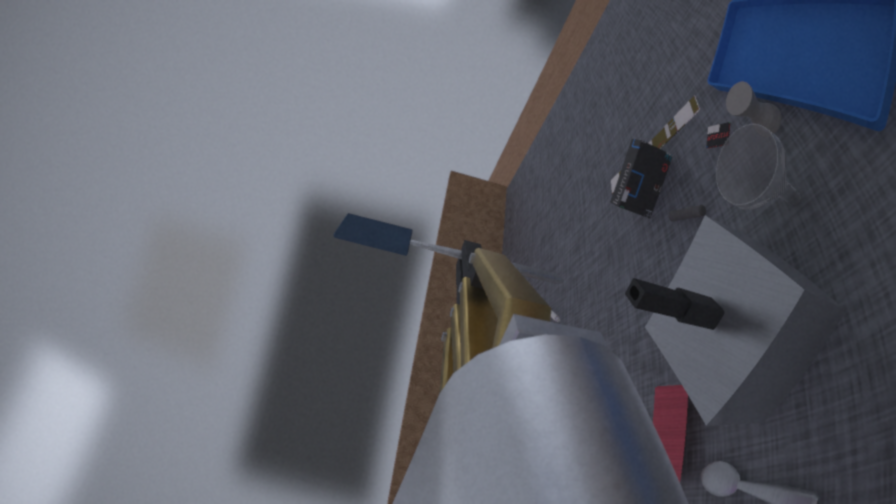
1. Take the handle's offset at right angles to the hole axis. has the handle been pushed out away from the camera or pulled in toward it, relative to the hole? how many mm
pushed out away from the camera, 34.3 mm
